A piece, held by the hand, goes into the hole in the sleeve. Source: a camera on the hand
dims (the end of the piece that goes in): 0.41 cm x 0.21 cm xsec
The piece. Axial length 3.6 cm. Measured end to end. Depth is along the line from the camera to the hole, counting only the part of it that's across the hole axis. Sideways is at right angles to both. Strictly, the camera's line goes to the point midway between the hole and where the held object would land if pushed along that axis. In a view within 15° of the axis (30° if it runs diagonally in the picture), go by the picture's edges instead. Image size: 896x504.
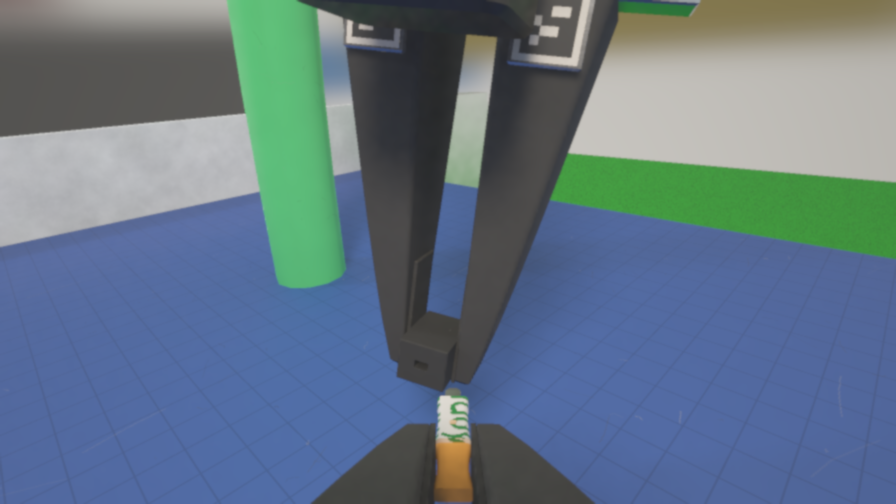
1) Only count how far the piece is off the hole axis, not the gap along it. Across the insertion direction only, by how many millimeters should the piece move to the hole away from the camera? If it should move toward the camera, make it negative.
+11.8 mm
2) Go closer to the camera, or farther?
Farther.
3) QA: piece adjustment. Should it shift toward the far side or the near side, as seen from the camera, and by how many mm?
Far side, 11.8 mm
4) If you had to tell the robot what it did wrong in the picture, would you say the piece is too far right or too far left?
I'd say it's too far right.
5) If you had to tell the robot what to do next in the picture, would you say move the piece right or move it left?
I'd say move it left.
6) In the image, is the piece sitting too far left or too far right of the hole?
Right
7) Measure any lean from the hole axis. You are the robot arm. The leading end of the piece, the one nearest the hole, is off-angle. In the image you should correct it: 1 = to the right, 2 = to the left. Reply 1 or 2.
1
